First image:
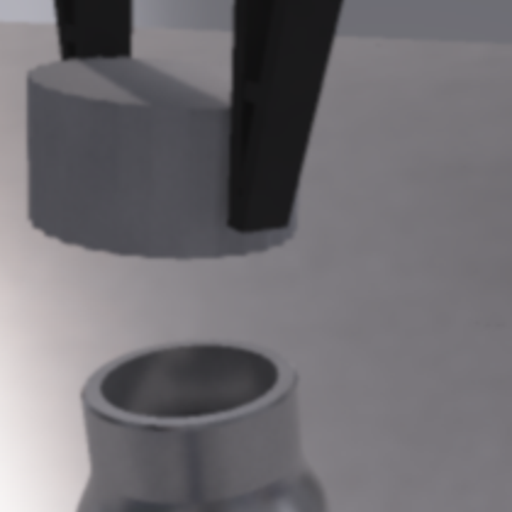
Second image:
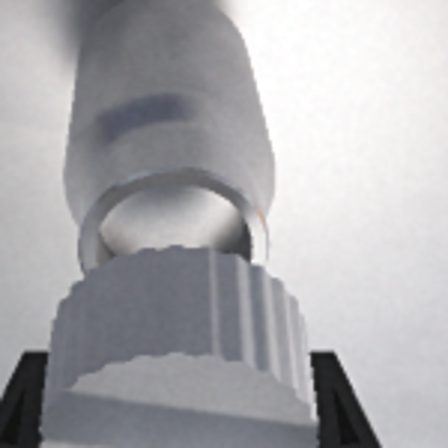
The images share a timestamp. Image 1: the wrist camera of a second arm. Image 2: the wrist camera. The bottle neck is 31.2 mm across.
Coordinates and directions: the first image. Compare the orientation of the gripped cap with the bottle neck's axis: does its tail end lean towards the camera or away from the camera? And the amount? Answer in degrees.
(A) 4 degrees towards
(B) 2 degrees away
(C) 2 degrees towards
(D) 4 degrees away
B

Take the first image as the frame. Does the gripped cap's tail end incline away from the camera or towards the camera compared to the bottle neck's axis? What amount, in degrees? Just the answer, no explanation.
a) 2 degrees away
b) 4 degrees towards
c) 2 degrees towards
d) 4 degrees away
a

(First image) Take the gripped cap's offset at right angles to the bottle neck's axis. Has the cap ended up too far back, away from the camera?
No

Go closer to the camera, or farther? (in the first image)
Farther.

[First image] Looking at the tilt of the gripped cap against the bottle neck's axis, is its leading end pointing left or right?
left

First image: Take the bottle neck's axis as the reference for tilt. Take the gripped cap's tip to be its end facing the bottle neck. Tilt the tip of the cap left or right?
Right
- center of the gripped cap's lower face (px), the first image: (164,220)
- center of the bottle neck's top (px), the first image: (190,379)
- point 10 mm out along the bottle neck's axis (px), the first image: (183,314)
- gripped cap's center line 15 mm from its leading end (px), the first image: (167,109)
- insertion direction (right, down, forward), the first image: [0.03, 0.90, 0.43]
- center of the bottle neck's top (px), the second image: (174,252)
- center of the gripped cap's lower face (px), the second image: (179,340)
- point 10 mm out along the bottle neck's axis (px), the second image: (176,289)
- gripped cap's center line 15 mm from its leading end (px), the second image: (179,424)
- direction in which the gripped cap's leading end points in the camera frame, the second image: [0.00, -0.65, 0.76]
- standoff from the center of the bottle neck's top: 24.1 mm
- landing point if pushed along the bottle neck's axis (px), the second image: (173,244)
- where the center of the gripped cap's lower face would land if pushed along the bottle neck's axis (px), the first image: (181,382)
